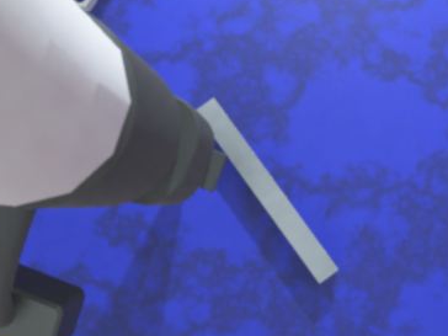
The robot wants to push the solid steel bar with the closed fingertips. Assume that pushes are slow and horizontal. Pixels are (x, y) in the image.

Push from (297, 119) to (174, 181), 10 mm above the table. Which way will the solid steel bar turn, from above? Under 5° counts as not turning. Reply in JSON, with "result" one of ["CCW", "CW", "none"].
{"result": "CCW"}
